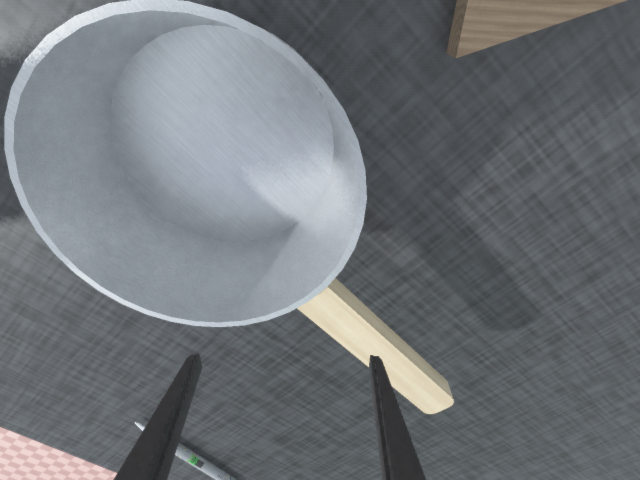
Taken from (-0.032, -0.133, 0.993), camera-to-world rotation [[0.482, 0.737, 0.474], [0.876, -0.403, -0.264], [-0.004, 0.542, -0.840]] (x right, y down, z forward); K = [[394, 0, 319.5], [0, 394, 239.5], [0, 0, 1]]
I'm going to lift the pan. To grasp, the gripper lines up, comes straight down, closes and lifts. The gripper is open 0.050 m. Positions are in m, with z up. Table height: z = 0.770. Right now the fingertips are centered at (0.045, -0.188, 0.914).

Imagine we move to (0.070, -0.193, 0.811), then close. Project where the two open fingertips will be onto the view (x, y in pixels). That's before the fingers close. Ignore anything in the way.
(269, 241) and (359, 241)

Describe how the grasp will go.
It swings in the fingers, since they grip too far from its center of mass.

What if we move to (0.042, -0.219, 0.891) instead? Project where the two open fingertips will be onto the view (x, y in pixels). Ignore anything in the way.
(144, 332) and (281, 333)

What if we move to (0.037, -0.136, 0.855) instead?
(336, 180) and (468, 181)

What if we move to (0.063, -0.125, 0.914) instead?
(421, 325) and (601, 327)

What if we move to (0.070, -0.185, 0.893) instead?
(265, 352) and (399, 354)
